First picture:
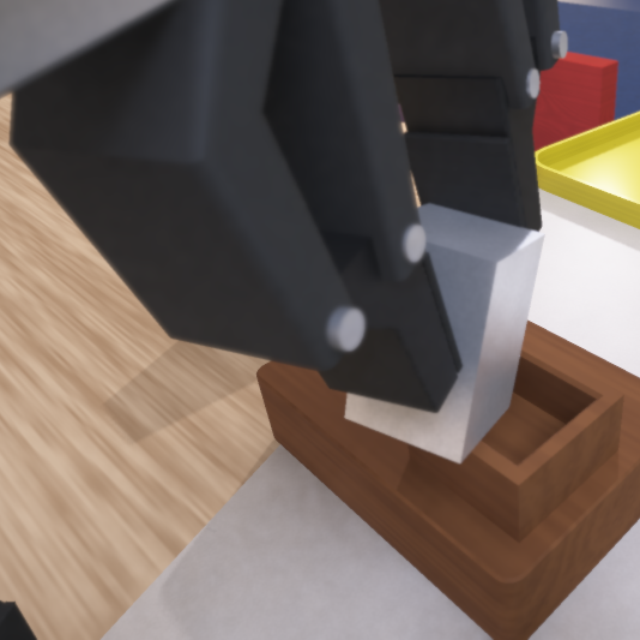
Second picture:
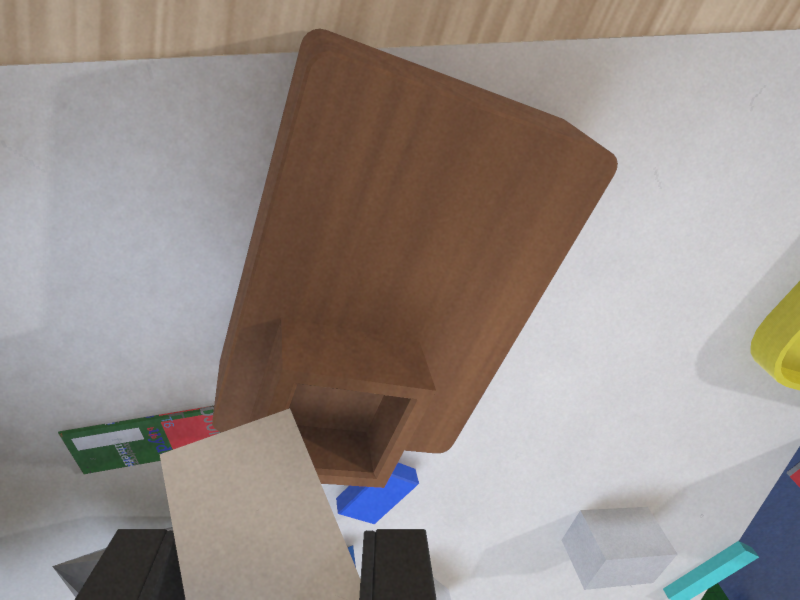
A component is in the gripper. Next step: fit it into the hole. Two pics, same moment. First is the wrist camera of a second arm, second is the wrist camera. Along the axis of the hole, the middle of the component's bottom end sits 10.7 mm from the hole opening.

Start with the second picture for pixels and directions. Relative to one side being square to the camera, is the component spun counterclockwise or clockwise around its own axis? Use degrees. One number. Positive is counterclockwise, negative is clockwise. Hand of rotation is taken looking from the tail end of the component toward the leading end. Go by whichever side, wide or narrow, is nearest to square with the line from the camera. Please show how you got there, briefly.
Across its leading end, its midline runs from (175, 489) to (295, 443)
Square to the camera, that would run from (175, 489) to (295, 443)
So it's rolled about 0°
Final answer: 0
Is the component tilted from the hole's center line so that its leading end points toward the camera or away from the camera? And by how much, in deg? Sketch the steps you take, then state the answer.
If it were straight, the component would be seen about 52° from end-on
It's seen about 56° from end-on
Its tail end leans 56 - 52 = 4° away from the camera, so its leading end points toward the camera
Final answer: Toward, 4°
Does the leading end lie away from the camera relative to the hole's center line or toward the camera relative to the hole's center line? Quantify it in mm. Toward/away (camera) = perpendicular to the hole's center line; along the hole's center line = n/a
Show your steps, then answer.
The second picture: leading end at (237, 465), hole at (339, 435)
The first picture: leading end at (431, 412), hole at (513, 398)
Let g be the gap along the axis, d the offset away from the second picture's camera, and s the offset to the right in the second picture
s ≈ -20.8 mm
In the second picture it looks 2.5 mm out along the axis: 0.76 g + 0.64 d + 0.07 s = 2.5
In the first picture it looks -2.2 mm out along the axis: 0.74 g - 0.31 d + 0.59 s = -2.2
Solving: g = 10.8 mm, d = -6.7 mm
Final answer: Toward, 6.7 mm
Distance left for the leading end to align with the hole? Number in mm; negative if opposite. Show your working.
Leading end at (237, 465), hole at (339, 435)
Gap along the axis ≈ 10.7 mm
Pushed straight in, it lands at (240, 423)
Its miss has a component of 98.3 px left
Scale that way ≈ 4.73 px/mm
Offset = 98.3 / 4.73 = 20.8 mm
Final answer: -20.8
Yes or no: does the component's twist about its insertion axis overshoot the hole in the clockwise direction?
No
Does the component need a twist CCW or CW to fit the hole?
It needs a 21° twist CW.
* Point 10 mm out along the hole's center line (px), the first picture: (512, 362)
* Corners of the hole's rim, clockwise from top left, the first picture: (429, 401), (510, 347), (597, 395), (517, 461)
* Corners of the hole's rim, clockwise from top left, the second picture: (297, 387), (412, 401), (374, 476), (268, 468)
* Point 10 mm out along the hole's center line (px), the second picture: (344, 472)
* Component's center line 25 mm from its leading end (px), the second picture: (275, 591)
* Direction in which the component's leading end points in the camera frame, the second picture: [-0.45, -0.59, 0.67]
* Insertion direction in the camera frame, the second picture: [-0.19, -0.56, 0.80]
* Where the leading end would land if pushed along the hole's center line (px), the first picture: (435, 452)
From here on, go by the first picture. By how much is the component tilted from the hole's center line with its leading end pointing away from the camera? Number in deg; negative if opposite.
-11
